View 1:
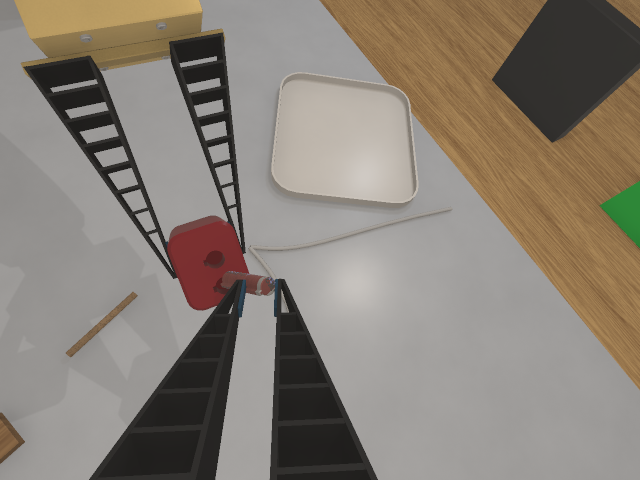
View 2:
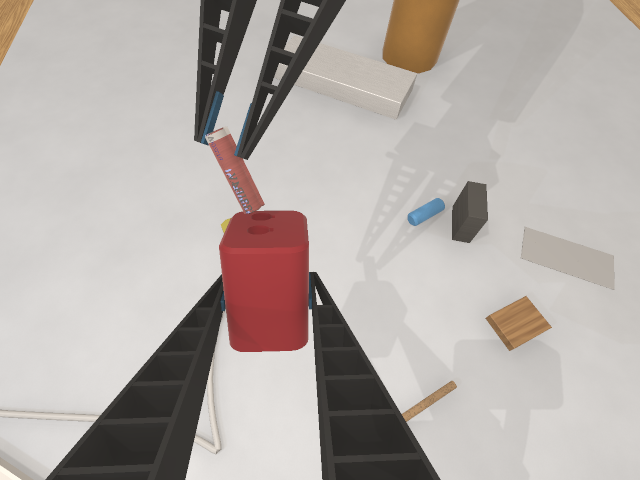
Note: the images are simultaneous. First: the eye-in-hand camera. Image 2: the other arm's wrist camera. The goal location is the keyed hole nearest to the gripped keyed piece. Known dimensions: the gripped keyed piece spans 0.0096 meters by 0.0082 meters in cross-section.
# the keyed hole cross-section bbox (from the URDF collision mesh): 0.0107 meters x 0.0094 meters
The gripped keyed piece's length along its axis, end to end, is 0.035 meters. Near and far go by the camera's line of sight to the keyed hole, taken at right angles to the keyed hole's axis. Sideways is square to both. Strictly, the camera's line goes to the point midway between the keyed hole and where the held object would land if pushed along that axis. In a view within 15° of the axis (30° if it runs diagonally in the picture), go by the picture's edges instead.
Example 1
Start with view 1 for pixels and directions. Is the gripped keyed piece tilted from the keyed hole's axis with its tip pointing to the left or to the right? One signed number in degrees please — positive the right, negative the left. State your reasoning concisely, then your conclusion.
Tip at [229, 278]
30 mm back along its center line: [262, 285]
If it were straight, that would be at [237, 294]
The difference has a component of 26.3 px to the right
At about 2.32 px/mm, that's 26.3 / 2.32 = 11.3 mm
Its back end leans asin(11.3 / 30) = 22° that way, so its tip points to the left
Answer: -22
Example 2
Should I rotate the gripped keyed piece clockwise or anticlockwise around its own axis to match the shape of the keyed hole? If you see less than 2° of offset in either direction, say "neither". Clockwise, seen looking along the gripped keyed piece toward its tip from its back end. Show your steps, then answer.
Across its tip, its midline runs from [222, 284] to [235, 273]
Matched to the keyed hole, that would run from [221, 282] to [236, 275]
So it's rolled about 12° anticlockwise
Answer: clockwise
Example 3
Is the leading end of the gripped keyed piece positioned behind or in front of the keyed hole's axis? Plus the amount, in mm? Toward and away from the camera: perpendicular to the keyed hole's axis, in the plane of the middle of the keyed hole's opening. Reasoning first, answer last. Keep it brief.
View 1: tip at [229, 278], keyed hole at [224, 285]
View 2: tip at [253, 209], keyed hole at [261, 216]
Let g be the gap along the axis, d the offset away from view 1's camera, and s the offset to the right in view 1
s ≈ 3.3 mm
In view 1 it looks -2.1 mm out along the axis: 0.27 g + 0.96 d - 0.03 s = -2.1
In view 2 it looks 3.0 mm out along the axis: 0.93 g + 0.36 d - 0.01 s = 3.0
Solving: g = 4.6 mm, d = -3.4 mm
Answer: 3.4 mm in front
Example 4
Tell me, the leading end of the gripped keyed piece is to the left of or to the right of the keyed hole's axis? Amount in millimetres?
3.3 mm right
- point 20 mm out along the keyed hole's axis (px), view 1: [229, 295]
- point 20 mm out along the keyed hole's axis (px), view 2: [259, 172]
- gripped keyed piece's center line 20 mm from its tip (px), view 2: [231, 166]
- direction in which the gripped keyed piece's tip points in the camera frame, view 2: [0.37, 0.84, 0.39]
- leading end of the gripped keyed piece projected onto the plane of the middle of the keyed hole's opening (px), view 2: [254, 219]
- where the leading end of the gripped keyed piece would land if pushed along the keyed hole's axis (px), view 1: [227, 276]
